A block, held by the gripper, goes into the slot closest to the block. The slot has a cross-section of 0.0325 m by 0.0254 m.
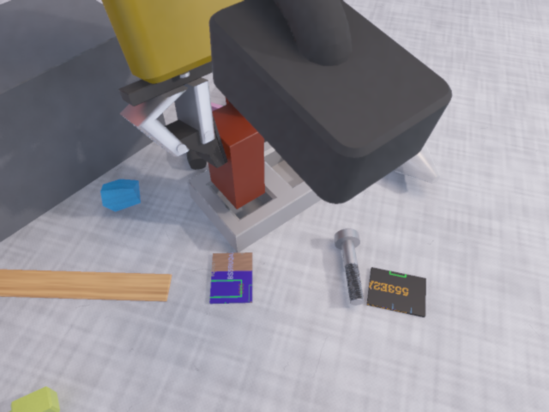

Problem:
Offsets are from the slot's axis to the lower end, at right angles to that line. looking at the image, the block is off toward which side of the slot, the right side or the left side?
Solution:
the left side
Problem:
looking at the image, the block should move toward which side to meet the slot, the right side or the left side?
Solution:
the right side
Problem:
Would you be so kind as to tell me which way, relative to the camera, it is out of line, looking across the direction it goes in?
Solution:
Toward the camera
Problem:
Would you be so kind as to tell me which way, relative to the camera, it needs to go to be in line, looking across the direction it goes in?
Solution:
Away from the camera
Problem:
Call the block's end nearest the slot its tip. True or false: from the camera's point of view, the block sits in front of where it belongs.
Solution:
True
